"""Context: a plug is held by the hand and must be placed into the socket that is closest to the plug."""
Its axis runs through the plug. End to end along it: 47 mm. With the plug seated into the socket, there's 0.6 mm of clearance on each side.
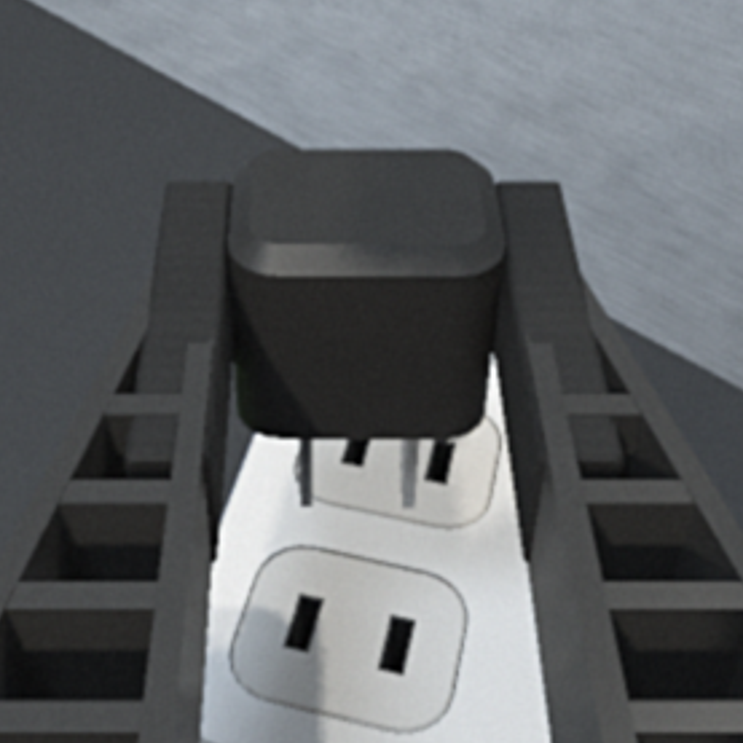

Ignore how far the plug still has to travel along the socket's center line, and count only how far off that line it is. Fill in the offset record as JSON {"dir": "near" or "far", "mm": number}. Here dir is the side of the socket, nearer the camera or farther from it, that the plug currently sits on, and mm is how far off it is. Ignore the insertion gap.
{"dir": "far", "mm": 6}
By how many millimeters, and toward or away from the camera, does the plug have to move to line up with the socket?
6 mm toward the camera.
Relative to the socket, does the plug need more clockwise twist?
Yes.
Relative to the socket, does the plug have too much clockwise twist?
No.
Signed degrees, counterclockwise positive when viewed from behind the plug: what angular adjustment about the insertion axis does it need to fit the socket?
-15
